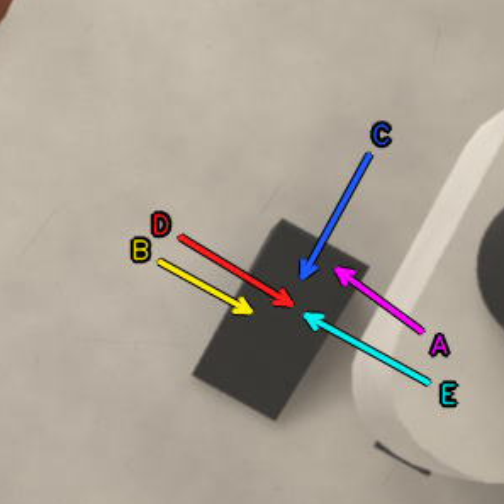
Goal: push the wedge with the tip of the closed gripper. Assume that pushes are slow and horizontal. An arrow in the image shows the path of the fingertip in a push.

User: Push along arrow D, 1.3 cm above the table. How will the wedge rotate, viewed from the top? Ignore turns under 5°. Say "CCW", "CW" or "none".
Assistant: none

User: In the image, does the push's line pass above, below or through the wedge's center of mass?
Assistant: Through it

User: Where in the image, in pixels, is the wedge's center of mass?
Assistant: [288, 302]

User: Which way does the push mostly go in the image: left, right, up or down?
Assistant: right

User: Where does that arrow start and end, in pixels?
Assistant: From [180, 237] to [290, 303]
